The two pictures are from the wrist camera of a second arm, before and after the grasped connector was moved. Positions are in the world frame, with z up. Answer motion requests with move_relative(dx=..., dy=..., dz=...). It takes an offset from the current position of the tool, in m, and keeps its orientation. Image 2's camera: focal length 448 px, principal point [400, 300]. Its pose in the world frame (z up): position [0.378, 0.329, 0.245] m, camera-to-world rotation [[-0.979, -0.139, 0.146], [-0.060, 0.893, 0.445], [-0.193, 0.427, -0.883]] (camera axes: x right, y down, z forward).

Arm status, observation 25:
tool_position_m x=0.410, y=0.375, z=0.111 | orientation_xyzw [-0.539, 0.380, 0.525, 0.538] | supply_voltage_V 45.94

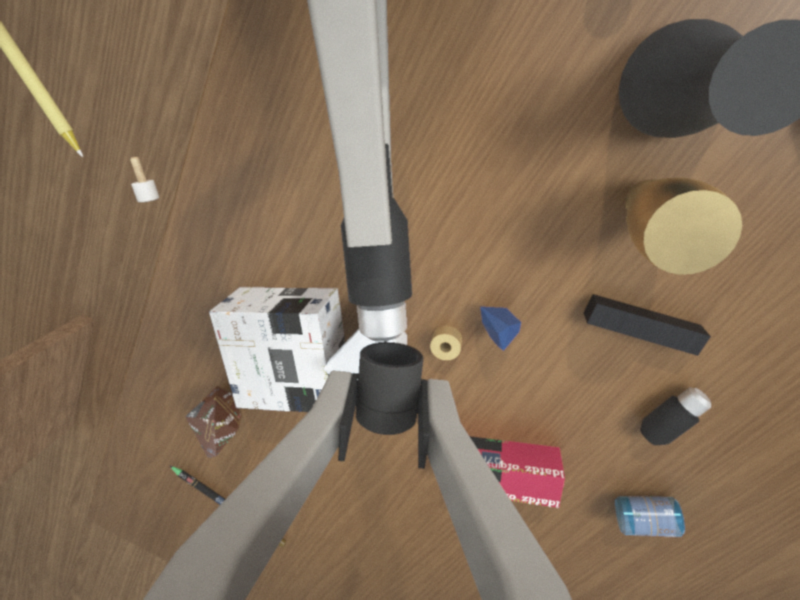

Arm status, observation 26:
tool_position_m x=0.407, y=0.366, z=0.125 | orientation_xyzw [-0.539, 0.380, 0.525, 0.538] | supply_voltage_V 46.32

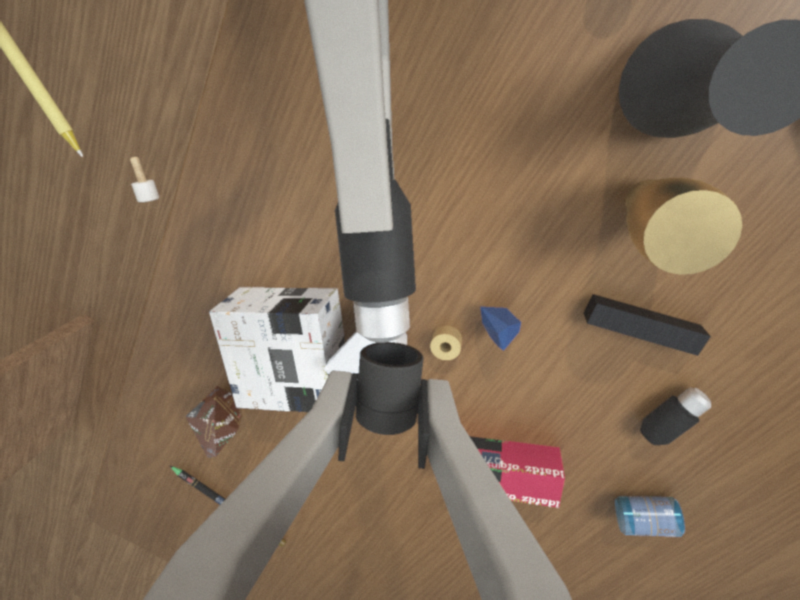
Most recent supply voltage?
46.32 V
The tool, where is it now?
x=0.407, y=0.366, z=0.125
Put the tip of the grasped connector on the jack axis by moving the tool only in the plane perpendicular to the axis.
move_relative(dx=-0.002, dy=0.001, dz=-0.005)
